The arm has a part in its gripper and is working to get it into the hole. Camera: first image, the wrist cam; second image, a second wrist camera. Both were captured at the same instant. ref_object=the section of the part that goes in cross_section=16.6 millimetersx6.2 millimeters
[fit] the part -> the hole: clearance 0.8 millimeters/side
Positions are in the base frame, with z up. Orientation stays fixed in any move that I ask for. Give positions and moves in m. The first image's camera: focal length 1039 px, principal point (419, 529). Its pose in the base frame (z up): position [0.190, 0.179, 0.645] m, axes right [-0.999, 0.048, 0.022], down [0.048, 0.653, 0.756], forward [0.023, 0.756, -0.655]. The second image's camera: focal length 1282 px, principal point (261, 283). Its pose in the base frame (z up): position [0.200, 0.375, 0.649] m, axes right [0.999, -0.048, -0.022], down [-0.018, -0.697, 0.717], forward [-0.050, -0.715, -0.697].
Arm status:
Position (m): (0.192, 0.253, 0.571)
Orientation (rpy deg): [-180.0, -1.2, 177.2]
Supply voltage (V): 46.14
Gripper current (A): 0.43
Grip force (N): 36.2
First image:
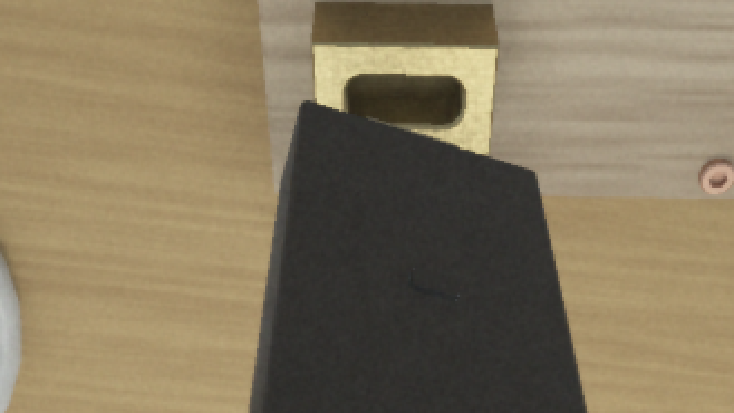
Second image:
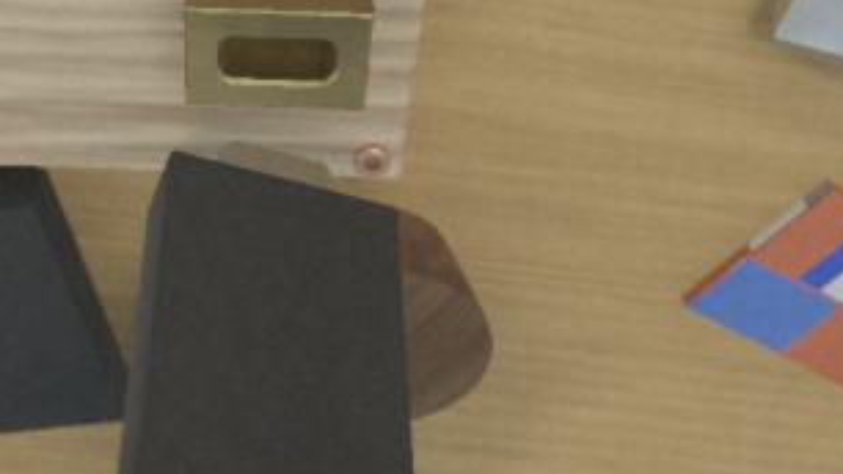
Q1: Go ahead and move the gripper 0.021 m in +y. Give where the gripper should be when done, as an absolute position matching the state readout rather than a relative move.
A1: (0.192, 0.274, 0.571)

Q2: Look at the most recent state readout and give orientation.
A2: [-180.0, -1.2, 177.2]

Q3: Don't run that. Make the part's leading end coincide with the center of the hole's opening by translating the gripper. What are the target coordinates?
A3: (0.192, 0.256, 0.551)
